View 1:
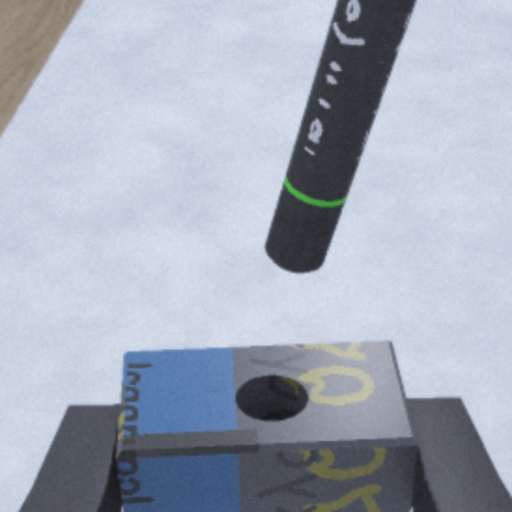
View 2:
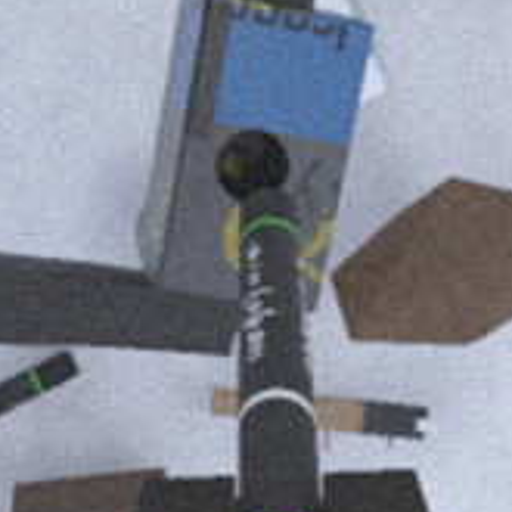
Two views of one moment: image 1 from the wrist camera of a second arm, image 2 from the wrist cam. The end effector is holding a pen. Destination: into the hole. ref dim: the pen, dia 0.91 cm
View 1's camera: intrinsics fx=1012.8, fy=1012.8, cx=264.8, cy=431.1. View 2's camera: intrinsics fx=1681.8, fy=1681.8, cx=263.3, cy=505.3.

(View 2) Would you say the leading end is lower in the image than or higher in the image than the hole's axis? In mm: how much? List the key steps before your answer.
Leading end at (269, 214), hole at (253, 166)
Gap along the axis ≈ 27.6 mm
Pushed straight in, it lands at (241, 184)
Its miss has a component of 17.7 px down in the image
Scale that way ≈ 6.18 px/mm
Offset = 17.7 / 6.18 = 2.9 mm
So: 2.9 mm lower
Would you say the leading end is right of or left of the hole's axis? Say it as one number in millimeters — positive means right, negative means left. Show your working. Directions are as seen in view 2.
Leading end at (269, 214), hole at (253, 166)
Gap along the axis ≈ 27.6 mm
Pushed straight in, it lands at (241, 184)
Its miss has a component of 11.2 px left
Scale that way ≈ 6.08 px/mm
Offset = 11.2 / 6.08 = 1.8 mm
So: -1.8
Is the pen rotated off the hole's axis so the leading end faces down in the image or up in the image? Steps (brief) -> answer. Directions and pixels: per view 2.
Leading end at (269, 214)
50 mm back along its center line: (275, 374)
If it were straight, that would be at (336, 288)
The difference has a component of 86.8 px down in the image
At about 8.03 px/mm, that's 86.8 / 8.03 = 10.8 mm
Its back end leans asin(10.8 / 50) = 12° that way, so its leading end points up in the image
So: up
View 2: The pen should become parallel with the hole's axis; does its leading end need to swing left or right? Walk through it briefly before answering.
Leading end at (269, 214)
50 mm back along its center line: (275, 374)
If it were straight, that would be at (336, 288)
The difference has a component of 58.1 px left
At about 8.1 px/mm, that's 58.1 / 8.1 = 7.2 mm
Its back end leans asin(7.2 / 50) = 8° that way, so its leading end points right
So: left
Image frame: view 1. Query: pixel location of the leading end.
(292, 258)
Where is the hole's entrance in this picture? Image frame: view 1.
(271, 397)
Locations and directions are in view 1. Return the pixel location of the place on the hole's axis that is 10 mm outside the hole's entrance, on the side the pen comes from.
(271, 349)
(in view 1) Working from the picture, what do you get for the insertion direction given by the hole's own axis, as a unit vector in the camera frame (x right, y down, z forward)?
[0.01, 0.75, 0.66]
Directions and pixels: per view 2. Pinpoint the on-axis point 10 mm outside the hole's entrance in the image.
(262, 176)
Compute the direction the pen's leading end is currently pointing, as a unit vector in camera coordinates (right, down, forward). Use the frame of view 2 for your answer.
[-0.01, -0.54, 0.84]
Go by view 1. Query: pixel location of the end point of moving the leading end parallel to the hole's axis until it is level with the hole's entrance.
(291, 401)
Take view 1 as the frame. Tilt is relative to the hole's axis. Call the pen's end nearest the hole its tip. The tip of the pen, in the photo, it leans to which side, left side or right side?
left
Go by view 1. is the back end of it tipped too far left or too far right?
right
